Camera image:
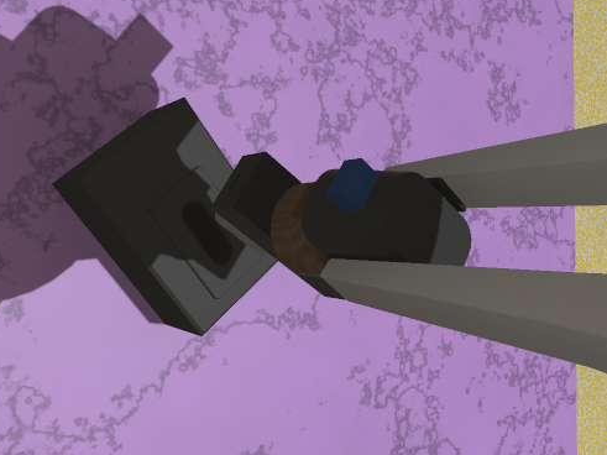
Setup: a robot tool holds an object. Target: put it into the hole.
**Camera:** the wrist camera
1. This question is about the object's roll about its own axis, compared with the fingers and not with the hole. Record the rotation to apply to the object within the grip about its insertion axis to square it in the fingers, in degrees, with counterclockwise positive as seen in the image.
-3.8°

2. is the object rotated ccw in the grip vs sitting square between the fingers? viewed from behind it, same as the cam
yes

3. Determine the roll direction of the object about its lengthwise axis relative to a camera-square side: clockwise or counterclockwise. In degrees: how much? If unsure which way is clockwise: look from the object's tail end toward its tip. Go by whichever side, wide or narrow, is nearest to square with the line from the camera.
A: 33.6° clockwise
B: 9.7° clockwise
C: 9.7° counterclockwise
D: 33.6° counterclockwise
A

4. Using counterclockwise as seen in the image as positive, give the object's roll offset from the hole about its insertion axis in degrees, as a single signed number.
17.1

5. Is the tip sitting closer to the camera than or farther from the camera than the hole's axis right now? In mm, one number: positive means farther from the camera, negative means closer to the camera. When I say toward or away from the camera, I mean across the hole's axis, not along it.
+1.1
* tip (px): (242, 228)
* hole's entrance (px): (209, 233)
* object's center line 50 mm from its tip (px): (340, 229)
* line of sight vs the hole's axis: 26.6°

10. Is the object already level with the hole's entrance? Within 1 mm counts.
no
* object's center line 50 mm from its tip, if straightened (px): (340, 229)
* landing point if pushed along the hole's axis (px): (212, 228)
